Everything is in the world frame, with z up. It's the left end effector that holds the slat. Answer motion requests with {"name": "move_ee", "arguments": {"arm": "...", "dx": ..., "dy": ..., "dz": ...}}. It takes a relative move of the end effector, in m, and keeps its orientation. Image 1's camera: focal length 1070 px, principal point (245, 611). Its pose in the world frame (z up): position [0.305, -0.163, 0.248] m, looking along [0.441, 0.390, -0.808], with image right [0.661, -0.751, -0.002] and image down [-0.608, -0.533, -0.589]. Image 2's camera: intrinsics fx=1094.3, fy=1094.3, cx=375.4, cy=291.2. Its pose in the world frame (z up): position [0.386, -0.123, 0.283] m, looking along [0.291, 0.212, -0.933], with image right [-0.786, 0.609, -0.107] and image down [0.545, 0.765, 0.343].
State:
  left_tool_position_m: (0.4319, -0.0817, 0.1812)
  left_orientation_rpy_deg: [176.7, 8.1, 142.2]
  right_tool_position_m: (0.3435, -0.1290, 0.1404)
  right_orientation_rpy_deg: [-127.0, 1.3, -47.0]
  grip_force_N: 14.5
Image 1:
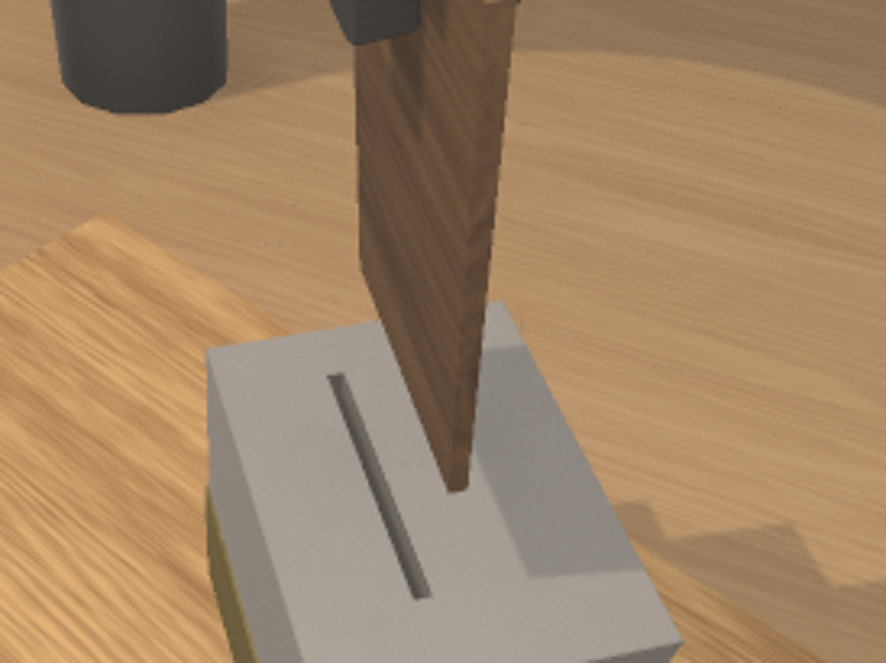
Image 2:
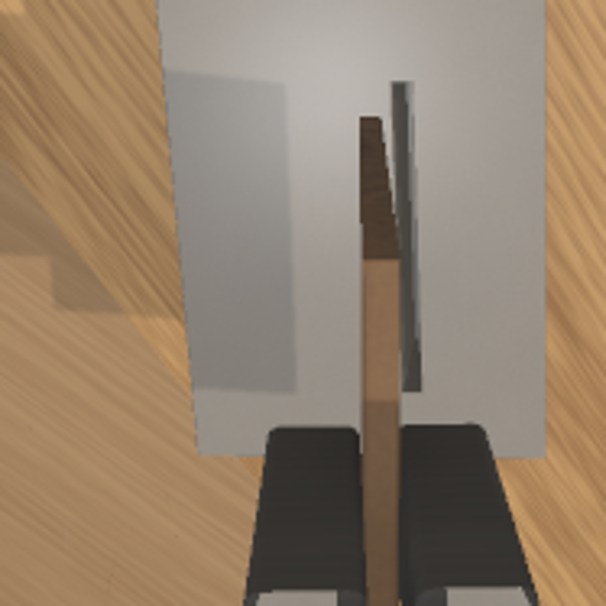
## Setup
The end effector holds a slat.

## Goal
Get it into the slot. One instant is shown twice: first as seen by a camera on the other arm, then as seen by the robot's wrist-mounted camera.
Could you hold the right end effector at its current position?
{"name": "move_ee", "arguments": {"arm": "right", "dx": 0.0000, "dy": 0.0000, "dz": 0.0000}}

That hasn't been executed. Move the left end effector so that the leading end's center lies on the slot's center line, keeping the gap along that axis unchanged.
{"name": "move_ee", "arguments": {"arm": "left", "dx": -0.0046, "dy": 0.0001, "dz": -0.0002}}
